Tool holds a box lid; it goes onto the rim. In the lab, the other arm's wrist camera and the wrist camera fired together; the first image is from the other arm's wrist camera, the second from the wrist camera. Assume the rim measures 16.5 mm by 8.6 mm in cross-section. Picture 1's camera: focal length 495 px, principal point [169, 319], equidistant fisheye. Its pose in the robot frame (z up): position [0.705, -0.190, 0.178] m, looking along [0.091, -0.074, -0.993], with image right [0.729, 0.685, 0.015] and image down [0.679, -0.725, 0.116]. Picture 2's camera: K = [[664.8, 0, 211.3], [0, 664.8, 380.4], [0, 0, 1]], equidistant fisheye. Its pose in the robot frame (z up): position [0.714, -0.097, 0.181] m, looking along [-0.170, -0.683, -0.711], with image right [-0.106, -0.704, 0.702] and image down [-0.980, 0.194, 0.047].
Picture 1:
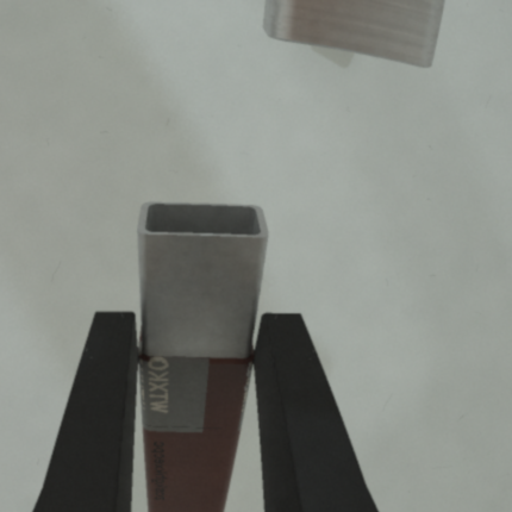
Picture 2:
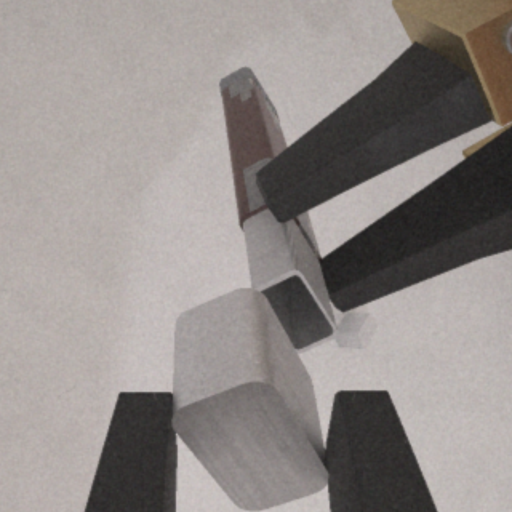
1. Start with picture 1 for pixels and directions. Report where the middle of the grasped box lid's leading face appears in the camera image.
[345, 45]
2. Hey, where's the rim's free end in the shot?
[202, 218]
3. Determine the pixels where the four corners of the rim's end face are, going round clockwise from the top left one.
[141, 201], [261, 205], [270, 238], [136, 234]
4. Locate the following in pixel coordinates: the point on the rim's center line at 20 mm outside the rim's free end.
[209, 65]
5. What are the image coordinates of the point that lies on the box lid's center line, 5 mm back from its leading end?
[351, 5]
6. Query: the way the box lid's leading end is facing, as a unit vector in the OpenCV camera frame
[-0.04, 0.75, 0.66]
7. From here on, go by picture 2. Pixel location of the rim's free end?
[297, 314]
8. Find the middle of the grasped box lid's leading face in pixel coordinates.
[246, 355]
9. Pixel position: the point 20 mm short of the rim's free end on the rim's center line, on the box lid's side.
[315, 402]
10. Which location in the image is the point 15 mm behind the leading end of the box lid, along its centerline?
[254, 447]
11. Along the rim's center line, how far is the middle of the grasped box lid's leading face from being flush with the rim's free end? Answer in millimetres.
23 mm
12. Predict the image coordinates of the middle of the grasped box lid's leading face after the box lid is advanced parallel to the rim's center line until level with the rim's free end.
[235, 250]
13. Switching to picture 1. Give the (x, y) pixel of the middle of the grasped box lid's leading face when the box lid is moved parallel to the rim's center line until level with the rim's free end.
[318, 215]
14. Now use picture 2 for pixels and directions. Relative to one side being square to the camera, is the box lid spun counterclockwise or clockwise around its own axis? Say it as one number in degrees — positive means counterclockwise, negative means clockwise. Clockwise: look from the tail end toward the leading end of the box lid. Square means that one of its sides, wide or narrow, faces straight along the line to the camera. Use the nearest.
+21
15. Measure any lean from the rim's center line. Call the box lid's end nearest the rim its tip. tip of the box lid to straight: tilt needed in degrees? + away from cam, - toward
-2°
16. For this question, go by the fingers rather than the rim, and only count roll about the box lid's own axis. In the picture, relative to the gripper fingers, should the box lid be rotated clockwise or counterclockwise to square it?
It should be rotated clockwise.
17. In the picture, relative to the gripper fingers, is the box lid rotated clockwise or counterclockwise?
It's rotated counterclockwise.
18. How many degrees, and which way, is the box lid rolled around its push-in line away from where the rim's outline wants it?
4° clockwise.
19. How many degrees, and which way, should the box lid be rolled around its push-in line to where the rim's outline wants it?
4° counterclockwise.
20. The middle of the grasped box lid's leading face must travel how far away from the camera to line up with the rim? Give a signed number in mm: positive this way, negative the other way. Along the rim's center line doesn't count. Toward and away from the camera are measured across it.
+14
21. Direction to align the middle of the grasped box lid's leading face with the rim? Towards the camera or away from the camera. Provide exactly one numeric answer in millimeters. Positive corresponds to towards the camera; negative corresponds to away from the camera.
-14
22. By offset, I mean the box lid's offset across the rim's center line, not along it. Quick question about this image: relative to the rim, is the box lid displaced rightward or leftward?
It's displaced leftward.
